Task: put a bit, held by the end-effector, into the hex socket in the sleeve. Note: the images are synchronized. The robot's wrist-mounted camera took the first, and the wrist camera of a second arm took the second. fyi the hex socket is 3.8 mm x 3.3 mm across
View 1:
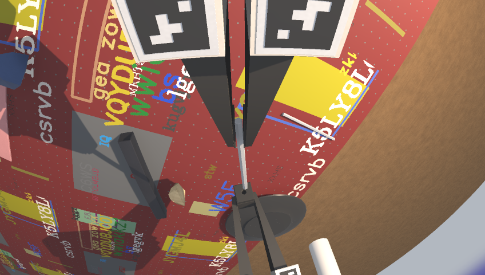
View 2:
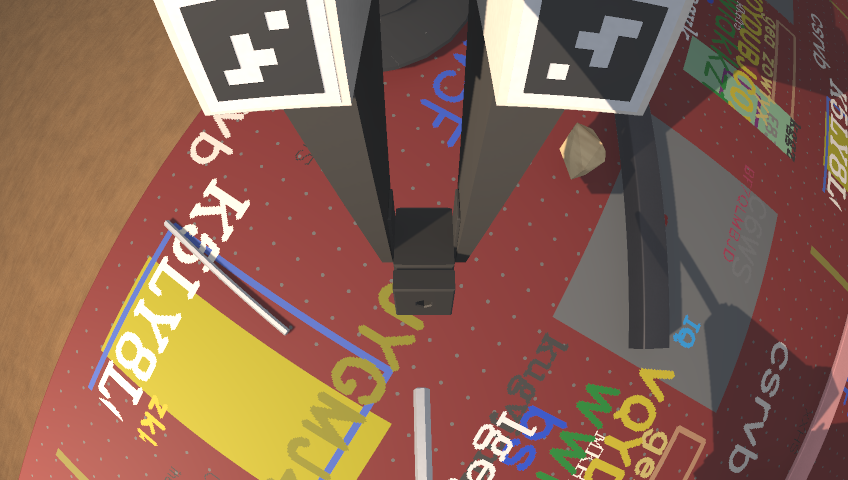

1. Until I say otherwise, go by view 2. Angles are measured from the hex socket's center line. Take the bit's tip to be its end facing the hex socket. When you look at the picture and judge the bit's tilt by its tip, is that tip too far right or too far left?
The tip is too far left.

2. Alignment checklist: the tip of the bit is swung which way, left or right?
left

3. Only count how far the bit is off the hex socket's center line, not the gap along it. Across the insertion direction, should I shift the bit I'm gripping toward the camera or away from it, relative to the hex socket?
I should shift it away from the camera.
